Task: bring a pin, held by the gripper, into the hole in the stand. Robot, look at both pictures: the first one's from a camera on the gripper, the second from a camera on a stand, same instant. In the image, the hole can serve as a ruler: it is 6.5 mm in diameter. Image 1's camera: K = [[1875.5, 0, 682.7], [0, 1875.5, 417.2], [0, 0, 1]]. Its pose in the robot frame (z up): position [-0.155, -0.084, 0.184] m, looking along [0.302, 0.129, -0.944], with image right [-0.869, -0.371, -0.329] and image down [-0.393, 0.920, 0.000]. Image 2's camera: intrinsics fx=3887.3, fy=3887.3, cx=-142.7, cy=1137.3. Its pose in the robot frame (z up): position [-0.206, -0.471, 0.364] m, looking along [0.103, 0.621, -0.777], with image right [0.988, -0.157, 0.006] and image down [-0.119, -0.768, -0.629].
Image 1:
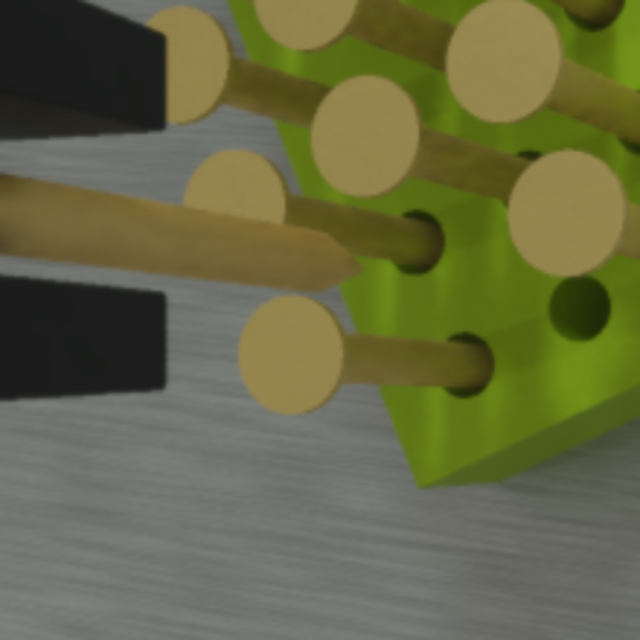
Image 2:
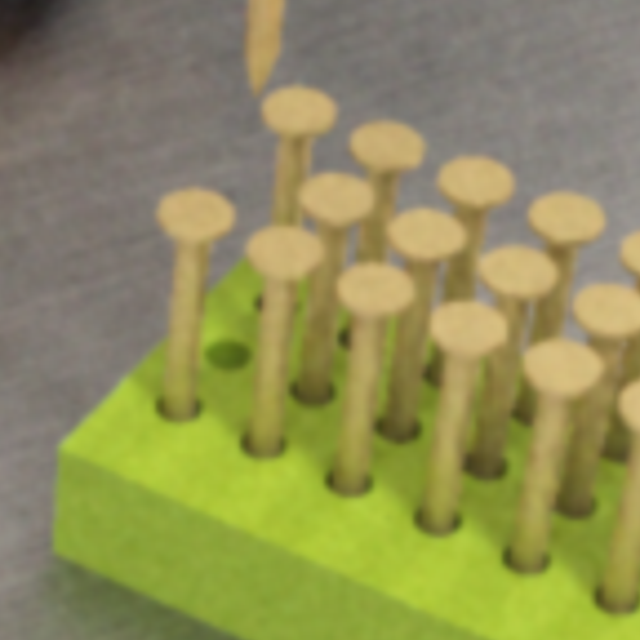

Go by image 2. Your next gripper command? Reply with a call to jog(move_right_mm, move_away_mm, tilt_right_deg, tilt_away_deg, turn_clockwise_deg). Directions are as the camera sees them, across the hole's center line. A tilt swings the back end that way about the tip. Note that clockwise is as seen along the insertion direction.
jog(-0.2, 0.5, 0, 0, 0)
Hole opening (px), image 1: [579, 308]
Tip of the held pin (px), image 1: [360, 268]
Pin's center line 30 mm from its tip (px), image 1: [108, 230]
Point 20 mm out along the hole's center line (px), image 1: [490, 295]
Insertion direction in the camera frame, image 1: [0.33, 0.00, 0.94]
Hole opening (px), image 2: [228, 355]
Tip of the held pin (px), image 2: [256, 95]
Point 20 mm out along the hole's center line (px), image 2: [240, 236]
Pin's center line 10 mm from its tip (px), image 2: [263, 28]
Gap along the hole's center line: 42.8 mm
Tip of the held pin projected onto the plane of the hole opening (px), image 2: [230, 358]
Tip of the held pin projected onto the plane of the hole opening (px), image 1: [581, 302]
